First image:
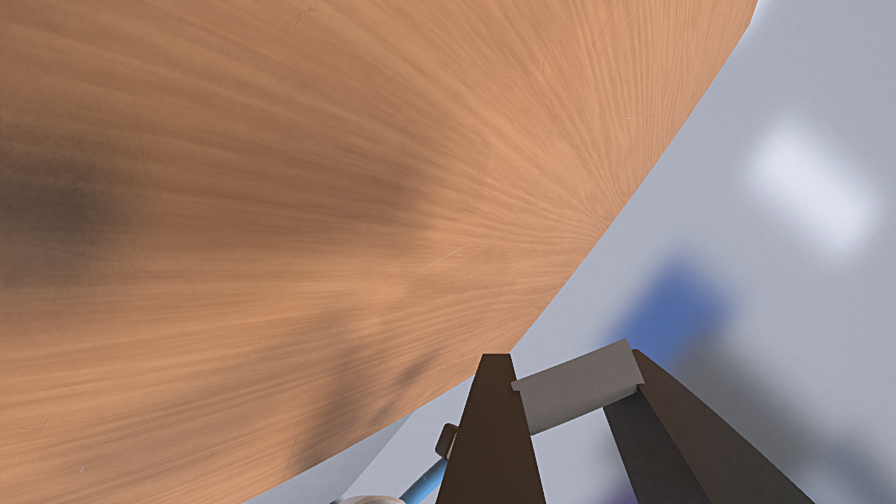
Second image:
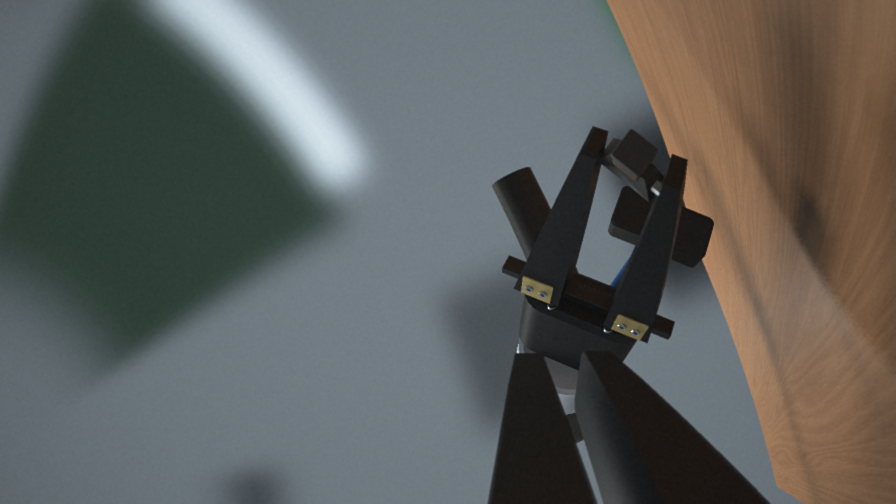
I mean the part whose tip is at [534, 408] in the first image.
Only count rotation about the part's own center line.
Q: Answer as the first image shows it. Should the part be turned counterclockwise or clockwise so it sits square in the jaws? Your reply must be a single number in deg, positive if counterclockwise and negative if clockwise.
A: -19
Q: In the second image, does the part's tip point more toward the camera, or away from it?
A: Toward
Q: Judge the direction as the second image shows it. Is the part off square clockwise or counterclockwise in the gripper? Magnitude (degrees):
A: Clockwise, 19°
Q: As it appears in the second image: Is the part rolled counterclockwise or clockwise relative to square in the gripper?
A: Clockwise
